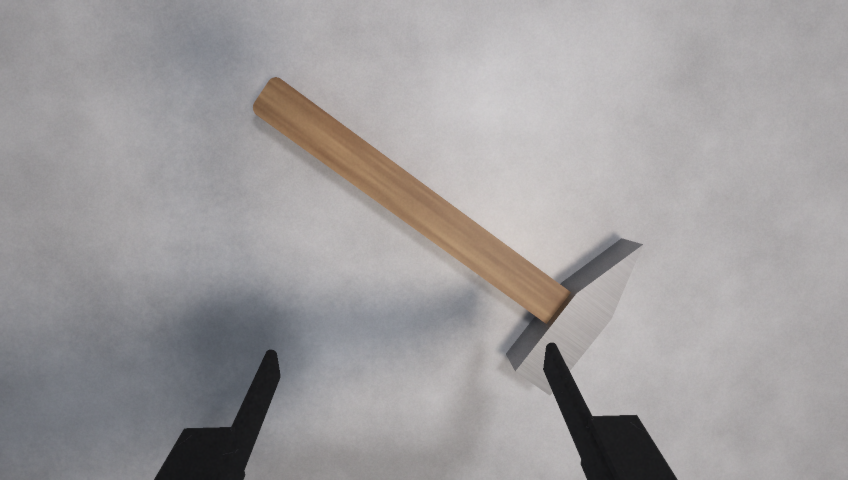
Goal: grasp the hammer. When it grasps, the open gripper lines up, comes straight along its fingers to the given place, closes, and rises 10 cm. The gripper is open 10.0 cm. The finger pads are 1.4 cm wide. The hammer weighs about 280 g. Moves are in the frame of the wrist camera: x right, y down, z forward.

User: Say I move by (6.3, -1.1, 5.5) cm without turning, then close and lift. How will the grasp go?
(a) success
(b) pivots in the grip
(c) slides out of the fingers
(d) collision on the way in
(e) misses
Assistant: a
